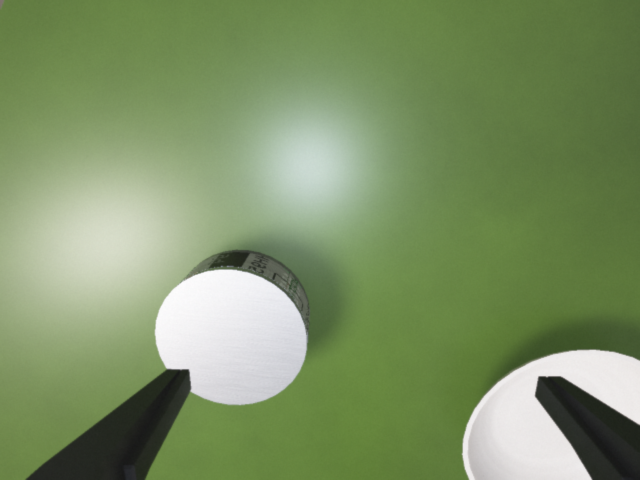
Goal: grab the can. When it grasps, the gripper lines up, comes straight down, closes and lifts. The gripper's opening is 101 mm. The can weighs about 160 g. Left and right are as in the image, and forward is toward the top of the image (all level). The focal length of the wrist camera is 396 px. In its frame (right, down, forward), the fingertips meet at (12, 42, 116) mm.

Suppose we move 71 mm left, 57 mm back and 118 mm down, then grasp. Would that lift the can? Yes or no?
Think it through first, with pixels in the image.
Open fingertips: (151, 338) and (312, 341)
Their height above the table: 12 mm
Way in: clear.
The fingers overlap it by 23 mm from their tips.
Width at the pads: 81 mm
Once gripped, the pads press on it about 15° from head-on.
Weight: about 160 g
Center of mass: (238, 325), 13 mm horizontally from the middle of where it's gripped
The pads can hold that.
Answer: Yes

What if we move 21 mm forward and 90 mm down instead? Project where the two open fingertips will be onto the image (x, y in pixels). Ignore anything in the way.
(247, 231) and (451, 234)

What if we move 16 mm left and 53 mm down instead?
(196, 300) and (434, 304)

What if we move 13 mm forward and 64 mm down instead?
(237, 263) and (468, 266)
